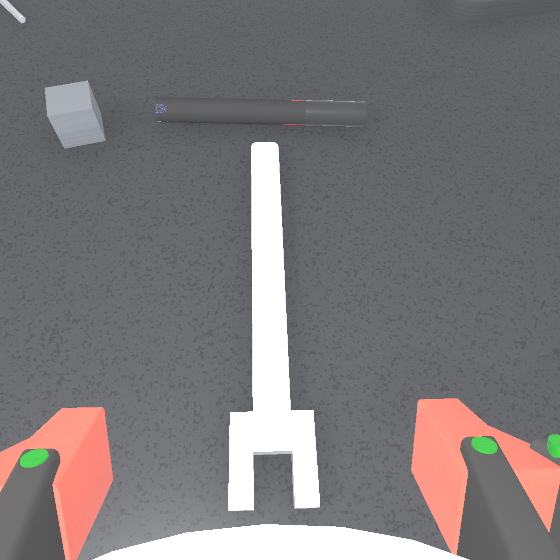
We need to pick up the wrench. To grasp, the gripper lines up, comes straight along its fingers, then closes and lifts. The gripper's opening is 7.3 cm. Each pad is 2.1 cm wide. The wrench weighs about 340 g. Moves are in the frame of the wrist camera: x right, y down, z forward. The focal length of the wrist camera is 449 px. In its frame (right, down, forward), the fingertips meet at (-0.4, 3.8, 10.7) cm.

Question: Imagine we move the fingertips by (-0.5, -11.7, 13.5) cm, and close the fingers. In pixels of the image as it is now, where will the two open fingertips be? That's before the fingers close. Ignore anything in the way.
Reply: (195, 134) and (330, 134)

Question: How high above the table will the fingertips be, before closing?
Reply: 4.7 cm

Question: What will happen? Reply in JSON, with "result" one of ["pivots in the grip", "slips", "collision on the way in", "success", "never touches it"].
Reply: {"result": "never touches it"}

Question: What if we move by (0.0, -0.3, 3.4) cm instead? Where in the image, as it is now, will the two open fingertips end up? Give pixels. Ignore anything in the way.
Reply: (150, 394) and (382, 388)

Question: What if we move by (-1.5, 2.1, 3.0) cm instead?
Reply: (96, 478) and (336, 471)

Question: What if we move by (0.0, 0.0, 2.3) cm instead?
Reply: (139, 415) and (391, 409)

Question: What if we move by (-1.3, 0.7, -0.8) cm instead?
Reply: (36, 488) and (366, 478)

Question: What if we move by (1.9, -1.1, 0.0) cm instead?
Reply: (191, 397) and (494, 390)

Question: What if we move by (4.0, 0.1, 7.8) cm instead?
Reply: (279, 377) and (454, 373)
